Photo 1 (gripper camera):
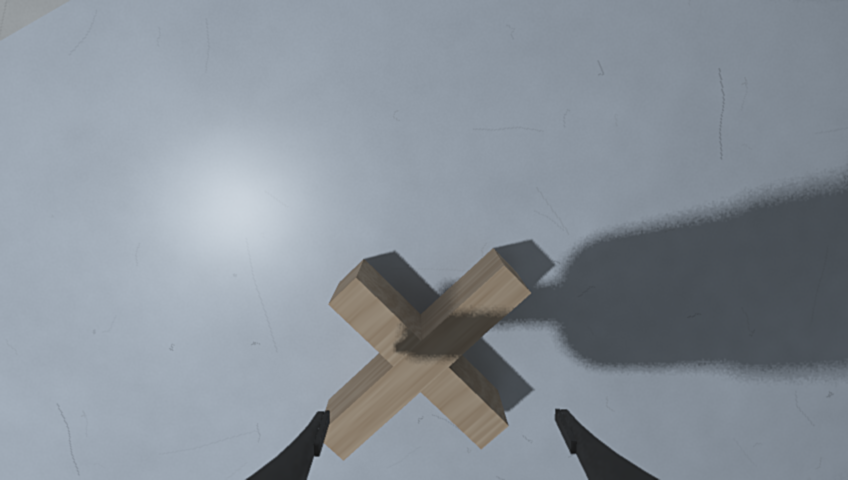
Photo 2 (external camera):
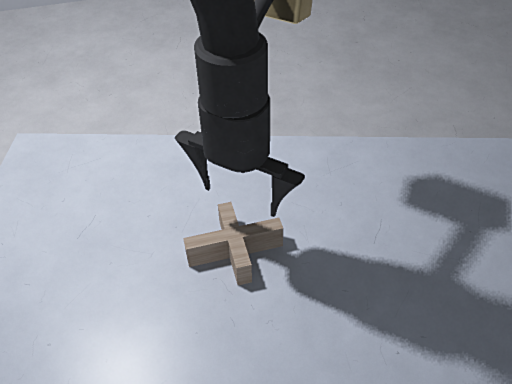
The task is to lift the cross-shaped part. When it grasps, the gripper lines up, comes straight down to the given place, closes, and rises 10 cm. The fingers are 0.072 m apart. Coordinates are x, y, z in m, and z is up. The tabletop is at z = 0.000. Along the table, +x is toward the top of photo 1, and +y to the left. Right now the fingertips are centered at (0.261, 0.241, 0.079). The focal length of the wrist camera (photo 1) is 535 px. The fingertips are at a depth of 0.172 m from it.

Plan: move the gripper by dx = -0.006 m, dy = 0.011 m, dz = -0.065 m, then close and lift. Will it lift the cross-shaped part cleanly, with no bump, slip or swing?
Yes.

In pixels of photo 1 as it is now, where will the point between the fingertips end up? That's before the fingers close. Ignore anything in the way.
(410, 350)

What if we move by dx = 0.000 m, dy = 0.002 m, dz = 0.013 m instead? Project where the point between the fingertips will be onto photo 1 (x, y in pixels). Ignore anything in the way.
(437, 438)

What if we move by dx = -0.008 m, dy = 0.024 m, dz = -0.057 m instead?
(380, 362)

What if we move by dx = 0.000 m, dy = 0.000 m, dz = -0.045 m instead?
(437, 356)

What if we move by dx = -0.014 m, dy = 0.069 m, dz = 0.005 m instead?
(223, 466)

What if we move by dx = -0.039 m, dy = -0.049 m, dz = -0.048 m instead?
(551, 439)

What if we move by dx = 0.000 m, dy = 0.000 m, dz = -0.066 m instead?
(435, 336)
